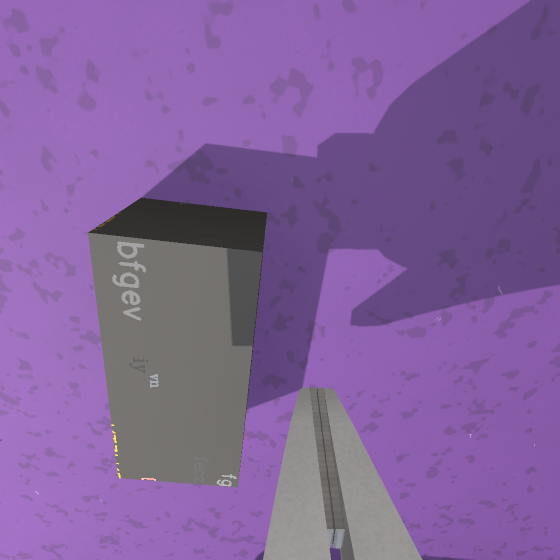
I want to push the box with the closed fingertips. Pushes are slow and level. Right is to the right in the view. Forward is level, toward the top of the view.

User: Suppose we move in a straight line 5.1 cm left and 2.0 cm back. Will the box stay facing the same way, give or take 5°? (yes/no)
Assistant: no

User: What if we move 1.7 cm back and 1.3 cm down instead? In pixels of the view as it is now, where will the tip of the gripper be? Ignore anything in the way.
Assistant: (309, 403)

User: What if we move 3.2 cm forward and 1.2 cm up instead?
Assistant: (329, 313)
